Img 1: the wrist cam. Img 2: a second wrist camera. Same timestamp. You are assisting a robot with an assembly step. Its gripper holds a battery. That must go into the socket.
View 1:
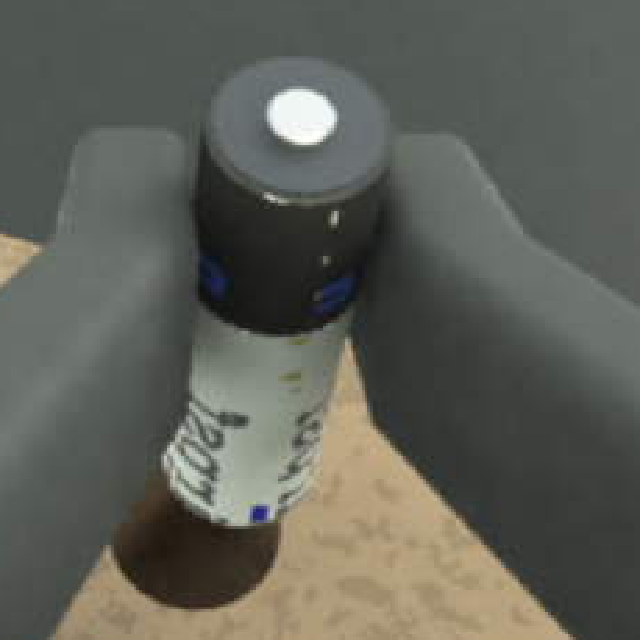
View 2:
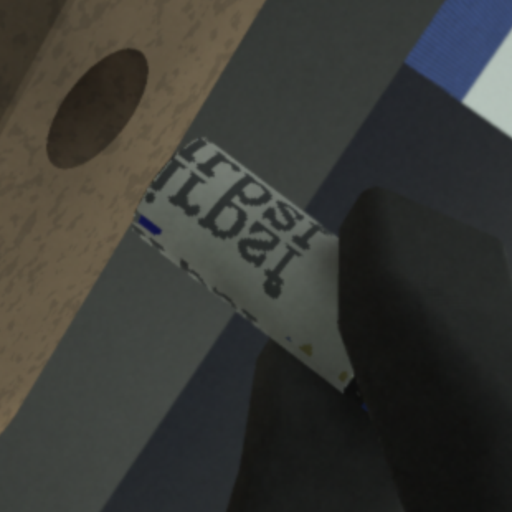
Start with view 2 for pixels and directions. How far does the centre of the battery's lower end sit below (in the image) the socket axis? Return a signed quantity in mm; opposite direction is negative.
2.0
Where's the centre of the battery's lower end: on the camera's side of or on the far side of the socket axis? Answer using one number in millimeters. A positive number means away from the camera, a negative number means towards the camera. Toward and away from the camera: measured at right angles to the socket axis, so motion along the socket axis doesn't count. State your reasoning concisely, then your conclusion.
View 2: tip at [168, 183], socket at [98, 109]
View 1: tip at [237, 460], socket at [194, 528]
Let g be the gap along the axis, d the offset away from view 2's camera, and s the offset downward in view 2
s ≈ 2.0 mm
In view 2 it looks 11.7 mm out along the axis: 0.9 g + 0.44 d = 11.7
In view 1 it looks 6.5 mm out along the axis: 0.39 g + 0.79 d - 0.48 s = 6.5
Solving: g = 11.1 mm, d = 4.0 mm
So: 4.0
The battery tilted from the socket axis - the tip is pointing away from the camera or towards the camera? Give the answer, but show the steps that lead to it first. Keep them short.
Tip at [168, 183]
20 mm back along its center line: [299, 283]
If it were straight, that would be at [296, 281]
The difference has a component of 4.3 px away from the camera
At about 2.0 px/mm, that's 4.3 / 2.0 = 2.2 mm
Its tail end leans asin(2.2 / 20) = 6° that way, so its tip points towards the camera
So: Towards
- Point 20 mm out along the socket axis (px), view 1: [197, 441]
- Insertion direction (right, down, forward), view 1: [0.04, 0.51, 0.86]
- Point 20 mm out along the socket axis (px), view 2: [226, 207]
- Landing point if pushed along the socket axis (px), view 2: [101, 132]
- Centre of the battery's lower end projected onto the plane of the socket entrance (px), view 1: [233, 507]
